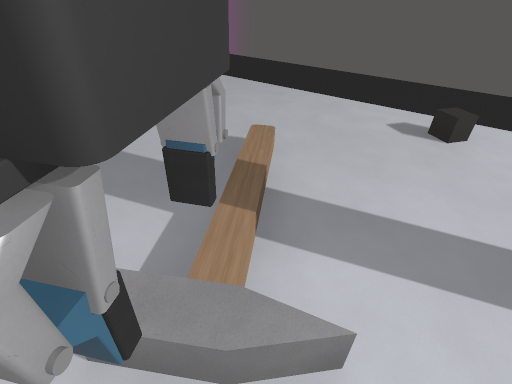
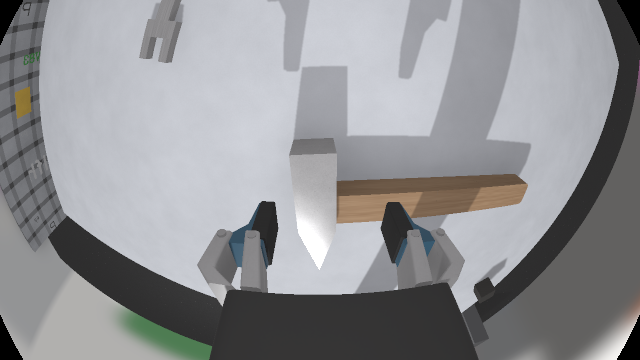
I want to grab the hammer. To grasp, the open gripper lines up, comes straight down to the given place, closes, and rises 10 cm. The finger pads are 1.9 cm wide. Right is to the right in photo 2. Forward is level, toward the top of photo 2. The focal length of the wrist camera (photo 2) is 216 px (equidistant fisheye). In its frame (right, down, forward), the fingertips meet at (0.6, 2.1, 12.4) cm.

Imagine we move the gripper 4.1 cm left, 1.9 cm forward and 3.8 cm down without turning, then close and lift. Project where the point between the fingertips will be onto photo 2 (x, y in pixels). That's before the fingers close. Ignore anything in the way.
(269, 160)

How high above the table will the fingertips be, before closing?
1.1 cm

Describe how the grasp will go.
A finger hits the hammer on the way in.
